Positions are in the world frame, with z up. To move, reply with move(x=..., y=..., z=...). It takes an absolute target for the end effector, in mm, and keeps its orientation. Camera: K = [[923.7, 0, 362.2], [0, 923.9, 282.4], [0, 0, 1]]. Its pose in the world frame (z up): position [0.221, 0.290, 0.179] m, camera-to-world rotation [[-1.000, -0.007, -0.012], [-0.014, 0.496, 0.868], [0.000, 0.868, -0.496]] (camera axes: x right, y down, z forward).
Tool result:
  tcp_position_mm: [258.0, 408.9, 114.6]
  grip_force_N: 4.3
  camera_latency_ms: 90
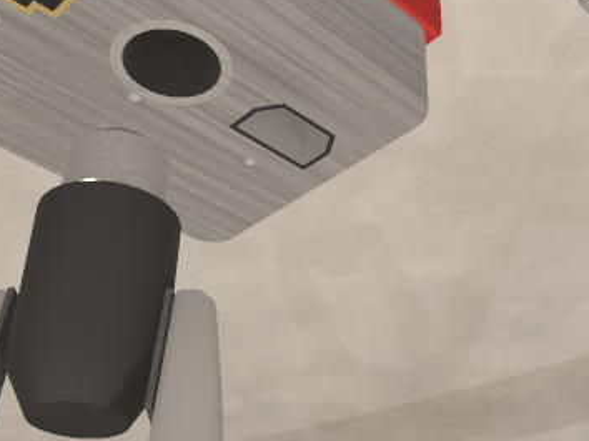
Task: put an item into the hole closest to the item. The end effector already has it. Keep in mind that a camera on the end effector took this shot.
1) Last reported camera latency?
90 ms
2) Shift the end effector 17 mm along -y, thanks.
move(x=258.0, y=391.9, z=114.6)
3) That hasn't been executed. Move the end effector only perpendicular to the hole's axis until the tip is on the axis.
move(x=250.7, y=405.0, z=114.6)
